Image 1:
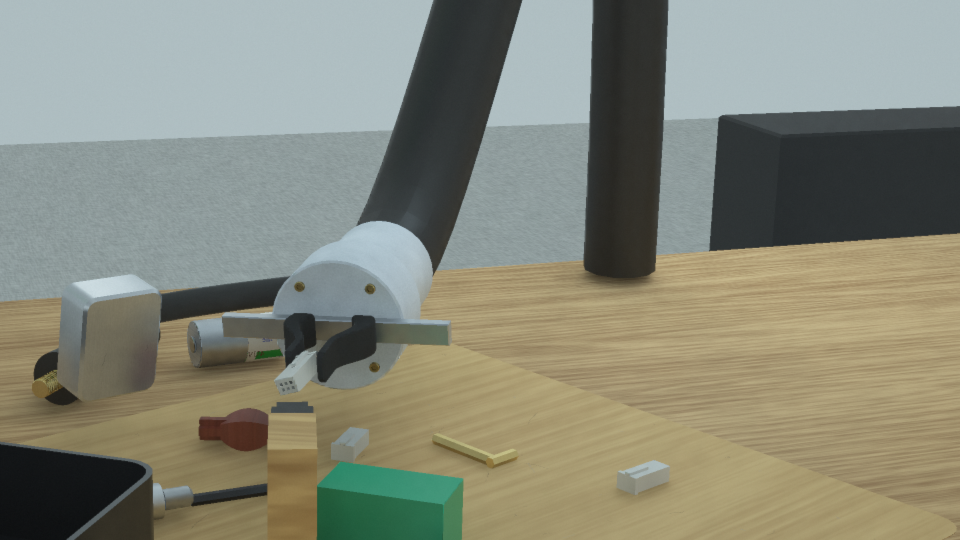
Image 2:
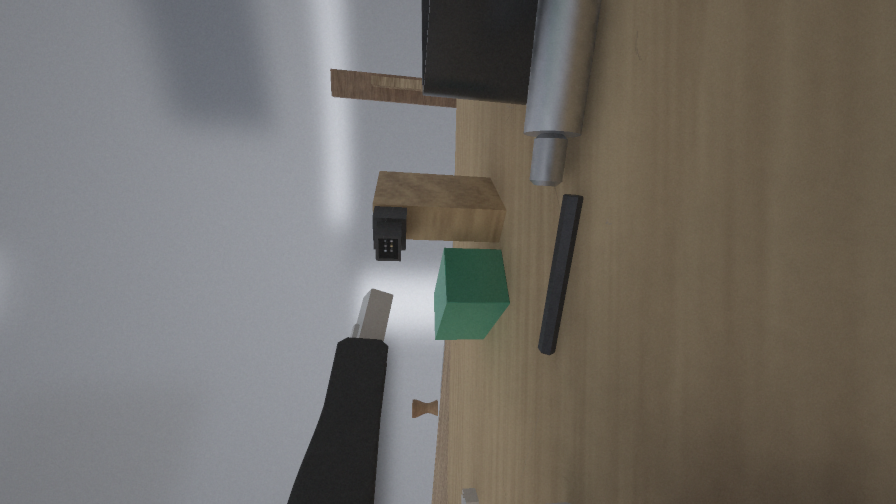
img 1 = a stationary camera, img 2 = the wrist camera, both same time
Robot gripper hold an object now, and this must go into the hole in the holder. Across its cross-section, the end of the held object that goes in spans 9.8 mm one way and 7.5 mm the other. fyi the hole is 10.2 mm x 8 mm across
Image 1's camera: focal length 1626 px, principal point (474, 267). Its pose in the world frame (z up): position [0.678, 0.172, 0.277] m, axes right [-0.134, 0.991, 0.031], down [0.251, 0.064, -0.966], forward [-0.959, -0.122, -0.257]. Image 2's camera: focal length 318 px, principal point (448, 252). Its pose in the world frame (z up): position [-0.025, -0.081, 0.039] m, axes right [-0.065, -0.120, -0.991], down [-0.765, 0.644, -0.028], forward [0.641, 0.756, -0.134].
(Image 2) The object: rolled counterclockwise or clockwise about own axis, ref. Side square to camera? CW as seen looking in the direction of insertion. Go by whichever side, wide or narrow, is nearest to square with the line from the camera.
clockwise
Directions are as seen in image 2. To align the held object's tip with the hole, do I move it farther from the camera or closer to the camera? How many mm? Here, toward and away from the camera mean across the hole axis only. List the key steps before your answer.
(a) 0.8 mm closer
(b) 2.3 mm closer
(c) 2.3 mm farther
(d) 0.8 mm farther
Image 2: tip at (378, 295), hole at (388, 248)
Image 1: tip at (286, 386), hole at (292, 413)
Let g be the gap along the axis, d the offset away from image 2's camera, and s the offset to the right in image 2
s ≈ -1.7 mm
In image 2 it looks 15.8 mm out along the axis: 0.58 g + 0.81 d + 0.01 s = 15.8
In image 1 it looks -2.5 mm across the axis (right is positive): 1.0 d + 0.1 s = -2.5
Solving: g = 30.5 mm, d = -2.3 mm
Answer: c
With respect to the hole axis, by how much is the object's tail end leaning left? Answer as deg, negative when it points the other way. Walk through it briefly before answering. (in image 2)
Tip at (378, 295)
10 mm back along its center line: (371, 324)
If it were straight, that would be at (375, 317)
The difference has a component of 3.7 px left
At about 3.25 px/mm, that's 3.7 / 3.25 = 1.1 mm
Its tail end leans asin(1.1 / 10) = 6° that way, so its tip points right
Answer: +6
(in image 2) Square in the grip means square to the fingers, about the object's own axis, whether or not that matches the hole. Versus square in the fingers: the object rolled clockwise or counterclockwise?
clockwise
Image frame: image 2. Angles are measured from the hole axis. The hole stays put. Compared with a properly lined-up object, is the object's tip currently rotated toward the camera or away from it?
The tip is rotated 26° toward the camera.
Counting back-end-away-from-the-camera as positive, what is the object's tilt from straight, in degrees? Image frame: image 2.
26 degrees
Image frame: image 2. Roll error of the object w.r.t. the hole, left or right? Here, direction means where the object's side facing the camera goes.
right
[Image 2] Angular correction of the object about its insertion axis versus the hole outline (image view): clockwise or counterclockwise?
counterclockwise
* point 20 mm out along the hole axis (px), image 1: (292, 397)
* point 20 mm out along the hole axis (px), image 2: (385, 280)
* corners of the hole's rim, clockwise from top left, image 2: (378, 238), (398, 238), (397, 258), (378, 258)
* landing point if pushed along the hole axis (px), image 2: (384, 243)
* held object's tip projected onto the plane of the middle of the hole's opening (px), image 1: (286, 410)
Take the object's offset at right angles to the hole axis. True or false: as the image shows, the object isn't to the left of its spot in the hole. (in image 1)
False
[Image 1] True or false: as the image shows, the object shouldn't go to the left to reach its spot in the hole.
True
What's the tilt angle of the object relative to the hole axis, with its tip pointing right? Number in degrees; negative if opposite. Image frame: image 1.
-24
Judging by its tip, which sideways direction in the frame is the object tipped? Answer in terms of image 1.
Left
